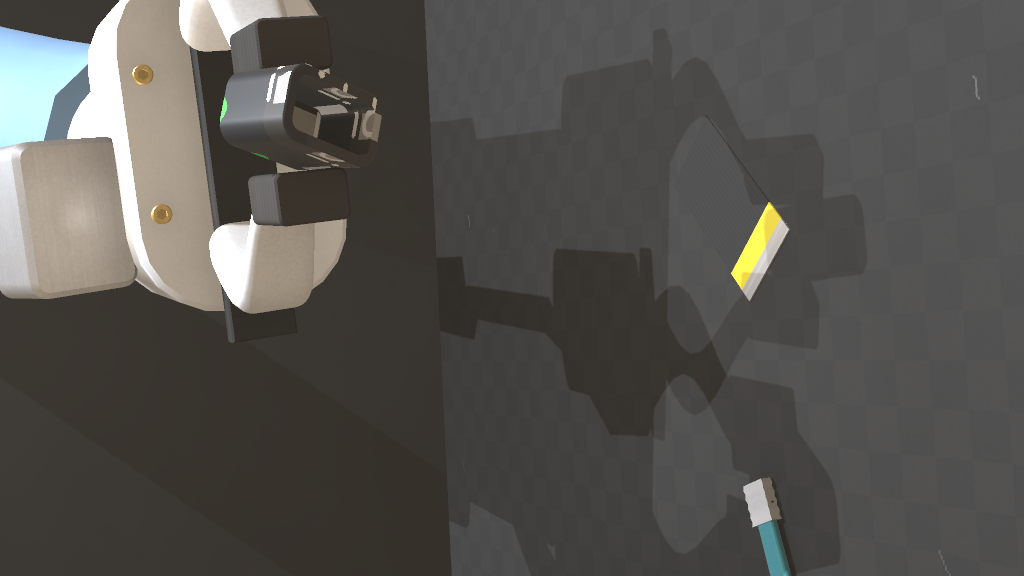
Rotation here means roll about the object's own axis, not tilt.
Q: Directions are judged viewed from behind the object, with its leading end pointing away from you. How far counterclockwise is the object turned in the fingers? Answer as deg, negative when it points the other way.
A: +21

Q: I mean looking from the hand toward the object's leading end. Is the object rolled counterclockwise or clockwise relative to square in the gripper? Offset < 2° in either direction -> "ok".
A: counterclockwise

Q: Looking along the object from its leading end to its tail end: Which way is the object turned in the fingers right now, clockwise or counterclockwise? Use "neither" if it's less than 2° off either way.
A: clockwise

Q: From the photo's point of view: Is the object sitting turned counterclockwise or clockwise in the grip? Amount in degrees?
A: clockwise, 21°
